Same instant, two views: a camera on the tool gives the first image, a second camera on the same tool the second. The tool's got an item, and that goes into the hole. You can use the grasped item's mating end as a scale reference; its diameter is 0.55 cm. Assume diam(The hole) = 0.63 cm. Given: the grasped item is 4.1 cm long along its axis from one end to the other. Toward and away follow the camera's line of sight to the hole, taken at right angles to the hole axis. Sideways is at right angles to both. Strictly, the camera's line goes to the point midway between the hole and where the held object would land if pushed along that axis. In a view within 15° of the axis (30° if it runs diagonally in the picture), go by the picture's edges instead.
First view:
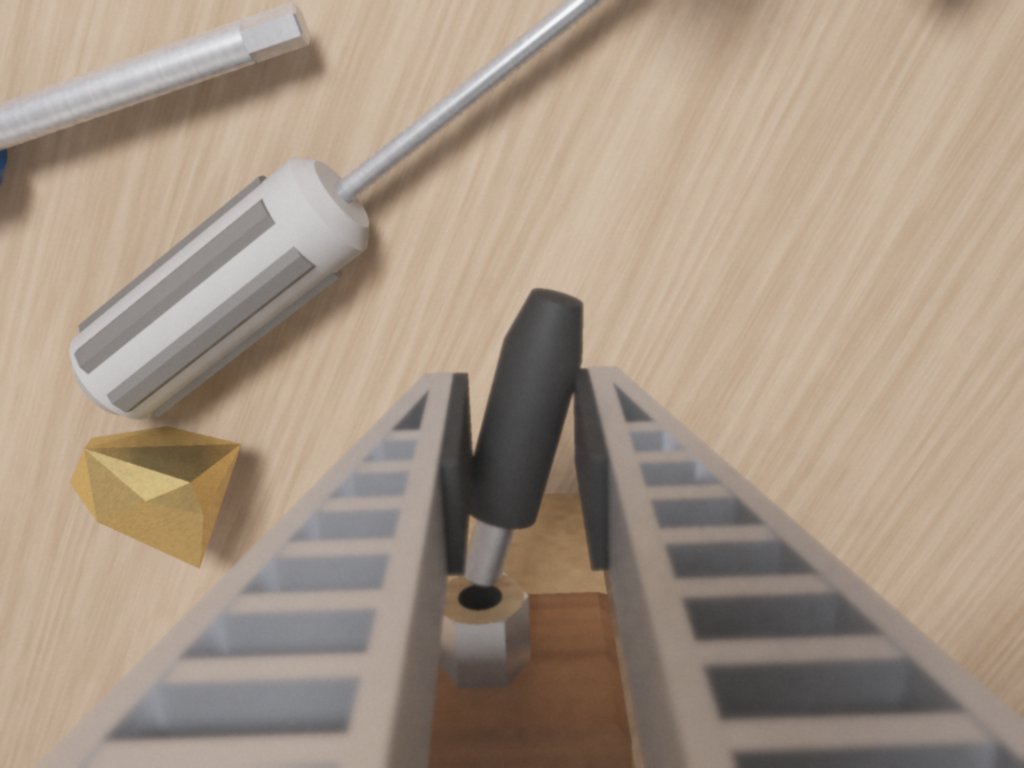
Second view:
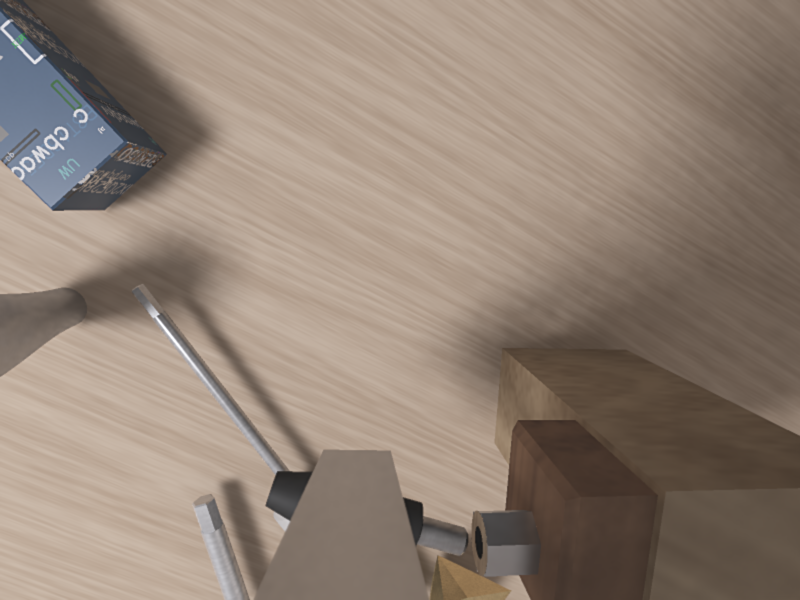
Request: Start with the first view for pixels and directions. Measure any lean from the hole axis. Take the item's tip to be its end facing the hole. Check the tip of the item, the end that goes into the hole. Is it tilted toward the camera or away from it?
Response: Toward the camera

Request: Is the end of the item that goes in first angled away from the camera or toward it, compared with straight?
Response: toward

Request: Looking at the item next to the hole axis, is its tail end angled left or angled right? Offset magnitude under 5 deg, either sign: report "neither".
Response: right

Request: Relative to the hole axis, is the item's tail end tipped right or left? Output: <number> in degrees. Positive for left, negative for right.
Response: -17
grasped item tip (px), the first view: (479,579)
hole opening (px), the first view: (480,597)
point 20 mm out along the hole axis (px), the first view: (472,469)
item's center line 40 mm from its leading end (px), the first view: (555,305)
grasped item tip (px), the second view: (465,542)
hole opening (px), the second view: (479,542)
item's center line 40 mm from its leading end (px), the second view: (276,489)
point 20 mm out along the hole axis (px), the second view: (382,545)
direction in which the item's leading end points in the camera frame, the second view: [0.94, 0.31, 0.11]
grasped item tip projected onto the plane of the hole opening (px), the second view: (479,541)
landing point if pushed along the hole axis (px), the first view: (480,597)
